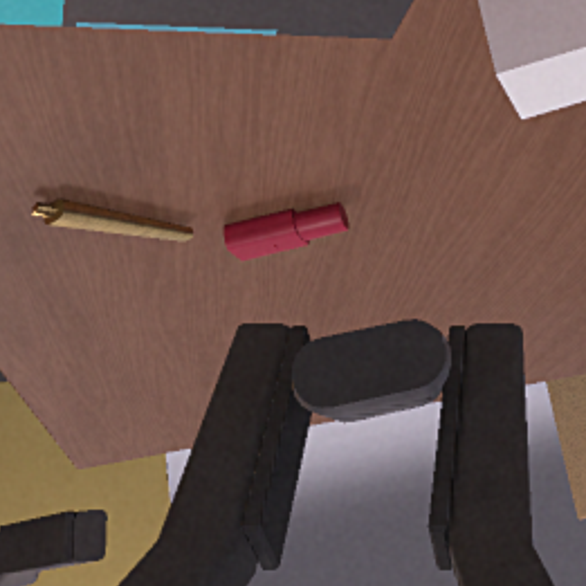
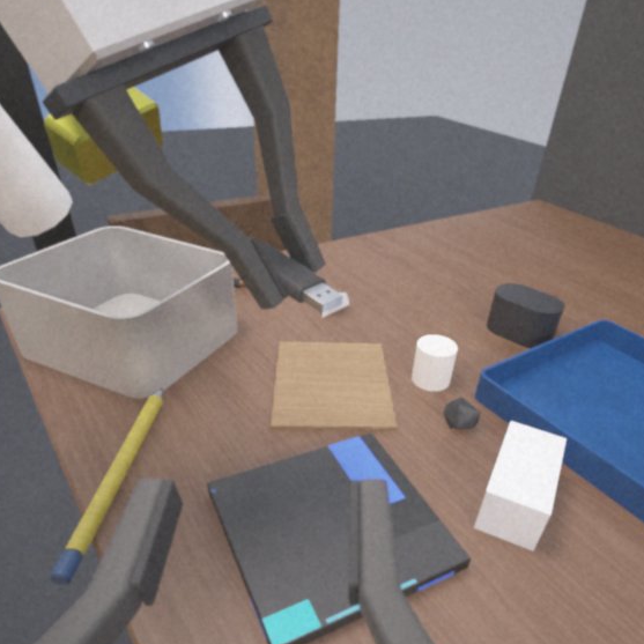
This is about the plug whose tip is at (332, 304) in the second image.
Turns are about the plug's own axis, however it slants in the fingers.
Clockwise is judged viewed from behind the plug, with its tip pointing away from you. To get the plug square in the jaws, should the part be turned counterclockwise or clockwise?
Clockwise
